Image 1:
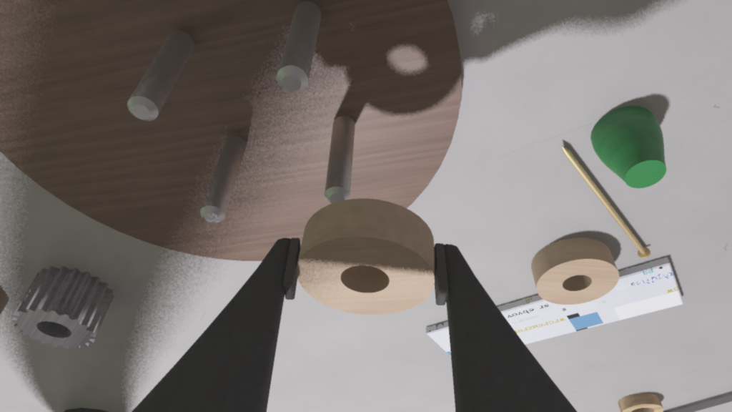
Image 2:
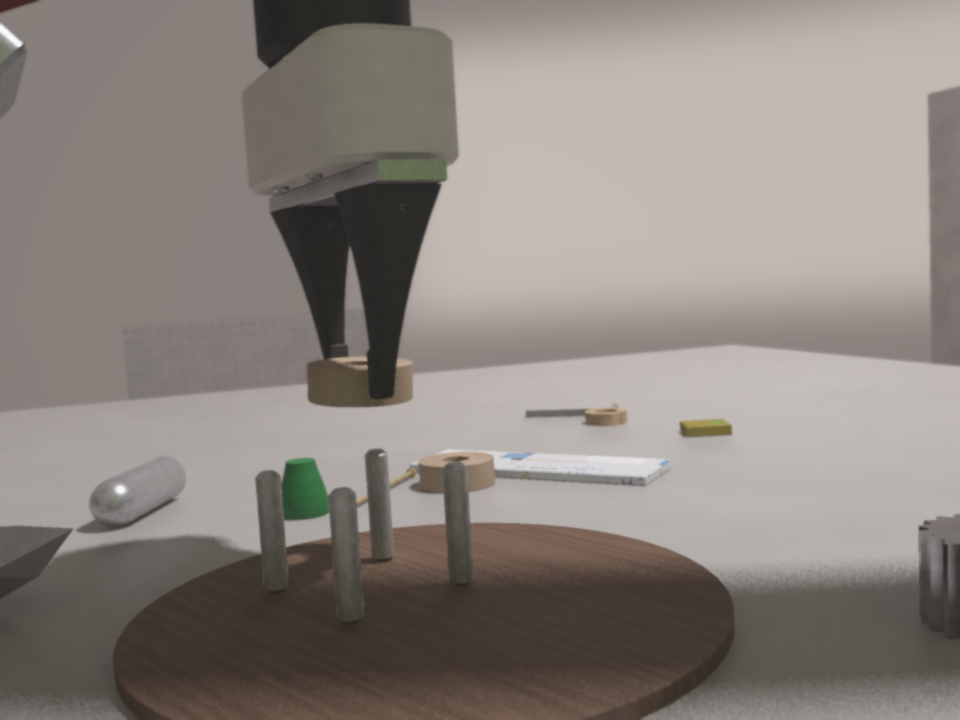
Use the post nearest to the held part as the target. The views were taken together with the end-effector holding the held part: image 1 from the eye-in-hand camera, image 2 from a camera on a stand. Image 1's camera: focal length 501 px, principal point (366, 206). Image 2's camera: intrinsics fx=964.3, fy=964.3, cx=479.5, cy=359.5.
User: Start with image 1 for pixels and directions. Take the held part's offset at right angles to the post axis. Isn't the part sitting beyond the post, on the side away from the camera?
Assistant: No
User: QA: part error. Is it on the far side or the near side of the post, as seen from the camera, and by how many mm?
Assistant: Near side, 0.8 mm
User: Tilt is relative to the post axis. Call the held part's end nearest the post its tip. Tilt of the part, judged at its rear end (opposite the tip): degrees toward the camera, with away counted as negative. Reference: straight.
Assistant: -2°
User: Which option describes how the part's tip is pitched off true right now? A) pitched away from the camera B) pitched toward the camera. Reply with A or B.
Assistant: B
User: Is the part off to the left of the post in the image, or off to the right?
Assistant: It's off to the right.
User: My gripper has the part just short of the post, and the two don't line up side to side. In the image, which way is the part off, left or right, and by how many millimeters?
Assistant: Right, 9.0 mm
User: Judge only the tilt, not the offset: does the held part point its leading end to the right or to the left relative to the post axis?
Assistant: right
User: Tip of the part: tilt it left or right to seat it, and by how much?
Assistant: Left by 3°
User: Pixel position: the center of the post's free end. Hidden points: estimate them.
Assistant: (336, 199)
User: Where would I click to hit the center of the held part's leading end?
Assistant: (368, 241)
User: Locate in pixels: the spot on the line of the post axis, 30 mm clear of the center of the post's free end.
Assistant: (328, 291)
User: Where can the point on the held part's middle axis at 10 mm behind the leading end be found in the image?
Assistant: (365, 274)
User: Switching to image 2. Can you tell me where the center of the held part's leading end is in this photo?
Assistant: (360, 399)
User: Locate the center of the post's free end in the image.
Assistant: (375, 449)
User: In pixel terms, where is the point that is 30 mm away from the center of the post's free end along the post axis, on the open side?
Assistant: (368, 352)
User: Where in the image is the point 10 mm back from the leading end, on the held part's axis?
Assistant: (360, 367)
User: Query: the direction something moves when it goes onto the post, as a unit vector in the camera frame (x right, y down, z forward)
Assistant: [0.06, 0.99, 0.09]
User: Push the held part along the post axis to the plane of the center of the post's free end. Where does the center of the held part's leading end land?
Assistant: (364, 445)
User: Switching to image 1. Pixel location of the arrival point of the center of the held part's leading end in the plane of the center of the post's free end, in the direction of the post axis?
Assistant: (369, 199)
